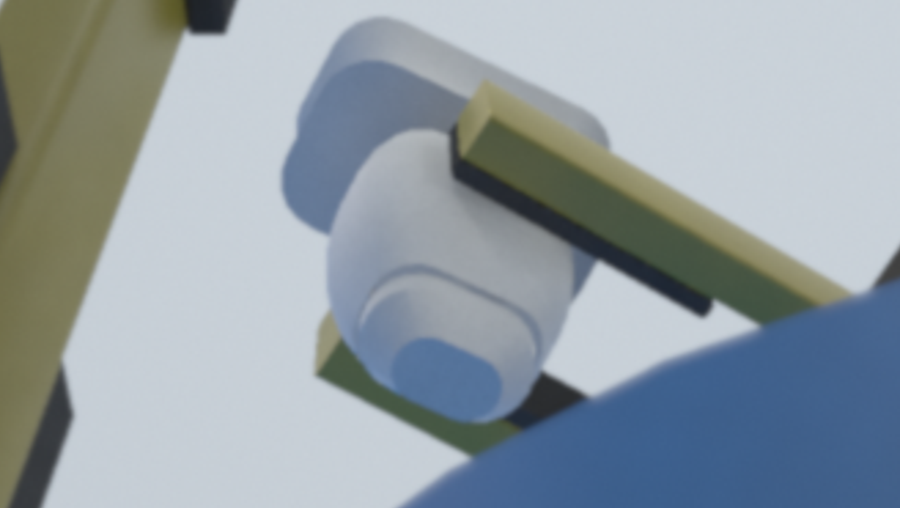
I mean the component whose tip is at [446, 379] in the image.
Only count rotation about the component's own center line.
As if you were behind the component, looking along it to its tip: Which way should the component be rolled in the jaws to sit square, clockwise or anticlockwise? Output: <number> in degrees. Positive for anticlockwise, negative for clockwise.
+5
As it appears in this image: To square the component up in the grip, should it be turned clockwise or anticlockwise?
Clockwise
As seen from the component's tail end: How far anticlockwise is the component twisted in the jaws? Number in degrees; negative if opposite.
-5
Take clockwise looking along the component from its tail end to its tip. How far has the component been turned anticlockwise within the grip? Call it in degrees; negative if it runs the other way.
-5
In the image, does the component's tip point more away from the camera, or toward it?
Toward
